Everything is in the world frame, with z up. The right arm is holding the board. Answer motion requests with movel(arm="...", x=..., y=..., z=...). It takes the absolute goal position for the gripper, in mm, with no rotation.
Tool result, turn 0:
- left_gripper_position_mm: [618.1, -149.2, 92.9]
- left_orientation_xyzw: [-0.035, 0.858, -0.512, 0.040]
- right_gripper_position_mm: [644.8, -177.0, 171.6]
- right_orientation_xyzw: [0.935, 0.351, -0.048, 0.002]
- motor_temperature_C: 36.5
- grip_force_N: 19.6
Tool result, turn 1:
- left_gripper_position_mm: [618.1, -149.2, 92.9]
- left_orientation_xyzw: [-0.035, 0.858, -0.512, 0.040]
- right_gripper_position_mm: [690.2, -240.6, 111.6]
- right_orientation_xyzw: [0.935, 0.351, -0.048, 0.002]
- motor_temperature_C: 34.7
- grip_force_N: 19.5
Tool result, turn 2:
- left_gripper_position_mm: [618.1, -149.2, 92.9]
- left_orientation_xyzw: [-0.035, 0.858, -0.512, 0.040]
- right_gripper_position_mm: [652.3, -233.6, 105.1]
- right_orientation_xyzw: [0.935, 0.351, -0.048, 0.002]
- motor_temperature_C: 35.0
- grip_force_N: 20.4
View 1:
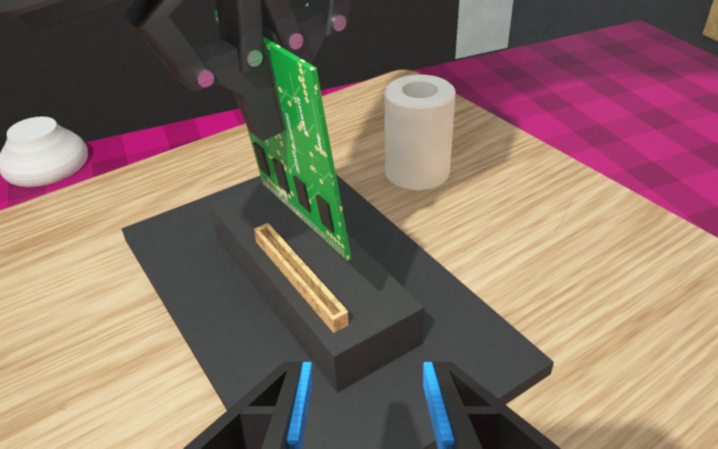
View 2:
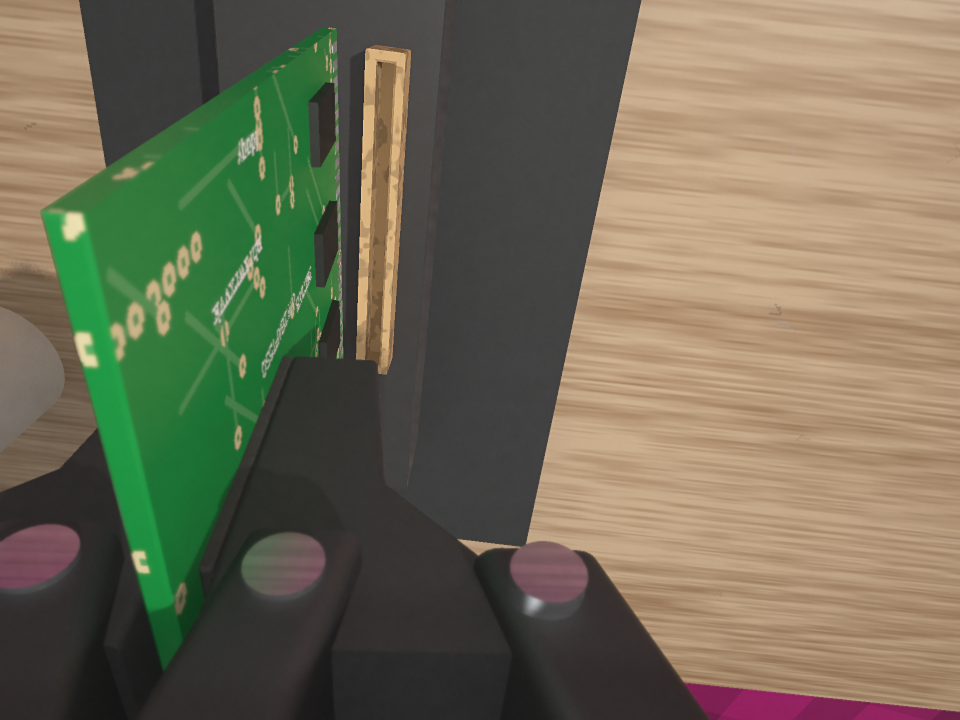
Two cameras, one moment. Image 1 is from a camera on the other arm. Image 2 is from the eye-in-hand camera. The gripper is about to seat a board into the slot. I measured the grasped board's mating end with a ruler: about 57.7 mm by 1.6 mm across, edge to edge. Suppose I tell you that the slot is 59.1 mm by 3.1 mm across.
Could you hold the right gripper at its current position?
movel(arm="right", x=652.3, y=-233.6, z=105.1)

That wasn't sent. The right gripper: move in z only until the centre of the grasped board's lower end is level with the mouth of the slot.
movel(arm="right", x=652.3, y=-233.6, z=76.4)

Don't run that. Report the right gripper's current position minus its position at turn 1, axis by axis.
[-37.9, 7.0, -6.5]
